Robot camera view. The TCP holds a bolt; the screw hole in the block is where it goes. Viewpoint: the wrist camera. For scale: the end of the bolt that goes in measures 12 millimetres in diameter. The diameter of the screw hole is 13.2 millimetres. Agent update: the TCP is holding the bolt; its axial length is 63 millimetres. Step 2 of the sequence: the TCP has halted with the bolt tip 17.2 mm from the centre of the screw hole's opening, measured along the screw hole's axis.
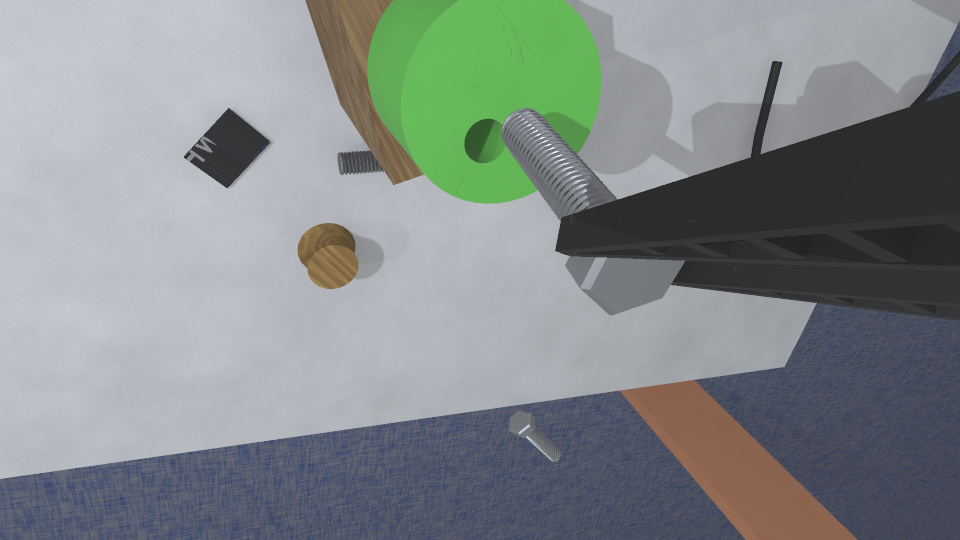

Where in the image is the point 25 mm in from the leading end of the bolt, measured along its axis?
(558, 174)
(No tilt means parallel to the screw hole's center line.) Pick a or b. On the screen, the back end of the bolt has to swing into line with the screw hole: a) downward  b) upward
b
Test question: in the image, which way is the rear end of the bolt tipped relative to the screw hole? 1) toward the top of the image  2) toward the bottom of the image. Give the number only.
2
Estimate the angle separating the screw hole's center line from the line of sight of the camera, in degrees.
29
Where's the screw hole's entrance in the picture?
(485, 141)
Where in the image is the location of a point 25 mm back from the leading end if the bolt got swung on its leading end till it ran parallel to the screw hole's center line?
(569, 162)
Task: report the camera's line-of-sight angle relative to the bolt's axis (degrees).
31
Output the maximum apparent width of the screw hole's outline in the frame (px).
46
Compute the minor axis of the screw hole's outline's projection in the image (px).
40
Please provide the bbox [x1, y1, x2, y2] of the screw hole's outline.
[464, 118, 506, 163]
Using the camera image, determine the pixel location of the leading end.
(522, 129)
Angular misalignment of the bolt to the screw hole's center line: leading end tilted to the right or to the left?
right
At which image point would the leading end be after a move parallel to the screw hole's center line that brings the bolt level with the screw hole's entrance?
(496, 110)
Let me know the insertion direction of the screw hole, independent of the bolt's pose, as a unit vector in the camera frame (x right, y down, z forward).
[-0.36, -0.49, 0.79]
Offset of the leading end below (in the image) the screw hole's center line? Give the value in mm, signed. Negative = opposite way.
-8.5
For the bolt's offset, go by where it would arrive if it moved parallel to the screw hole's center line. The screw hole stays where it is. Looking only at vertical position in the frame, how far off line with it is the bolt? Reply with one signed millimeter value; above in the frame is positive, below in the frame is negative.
+8.5 mm
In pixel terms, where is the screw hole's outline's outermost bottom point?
(485, 163)
